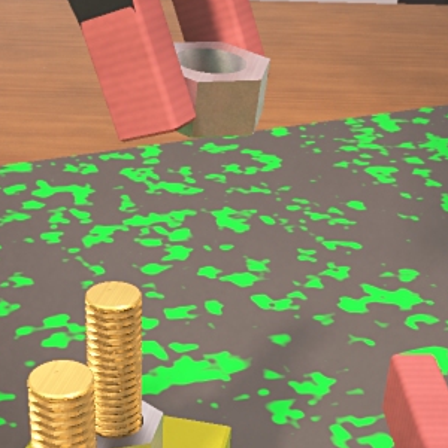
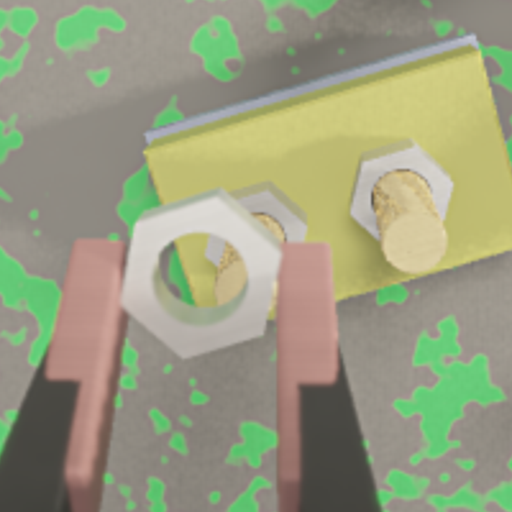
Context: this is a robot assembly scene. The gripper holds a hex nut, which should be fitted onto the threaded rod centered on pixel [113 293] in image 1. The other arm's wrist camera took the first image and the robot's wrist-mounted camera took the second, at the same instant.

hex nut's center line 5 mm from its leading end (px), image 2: (201, 272)
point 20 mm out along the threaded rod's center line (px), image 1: (112, 185)
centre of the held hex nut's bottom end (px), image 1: (204, 115)
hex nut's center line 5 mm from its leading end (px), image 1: (207, 83)
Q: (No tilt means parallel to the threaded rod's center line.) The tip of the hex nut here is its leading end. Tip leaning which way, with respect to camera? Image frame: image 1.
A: Away from the camera.
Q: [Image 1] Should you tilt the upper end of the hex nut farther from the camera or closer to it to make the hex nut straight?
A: farther
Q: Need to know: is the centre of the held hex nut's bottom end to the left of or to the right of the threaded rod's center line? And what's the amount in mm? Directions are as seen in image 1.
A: right, 14.1 mm
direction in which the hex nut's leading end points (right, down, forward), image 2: [0.00, -0.07, 1.00]
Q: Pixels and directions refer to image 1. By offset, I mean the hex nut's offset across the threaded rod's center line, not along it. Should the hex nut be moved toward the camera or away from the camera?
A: away from the camera
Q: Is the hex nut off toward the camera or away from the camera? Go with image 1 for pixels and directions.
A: toward the camera
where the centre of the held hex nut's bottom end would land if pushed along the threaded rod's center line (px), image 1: (197, 311)
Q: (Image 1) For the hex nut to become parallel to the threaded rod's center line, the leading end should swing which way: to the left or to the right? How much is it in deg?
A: right, 4°
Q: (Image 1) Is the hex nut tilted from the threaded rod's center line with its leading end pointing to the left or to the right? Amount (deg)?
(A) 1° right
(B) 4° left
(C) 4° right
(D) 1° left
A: B
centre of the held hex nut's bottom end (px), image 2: (204, 263)
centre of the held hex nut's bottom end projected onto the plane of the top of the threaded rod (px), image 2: (228, 194)
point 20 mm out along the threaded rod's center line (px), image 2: (235, 340)
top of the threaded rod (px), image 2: (245, 291)
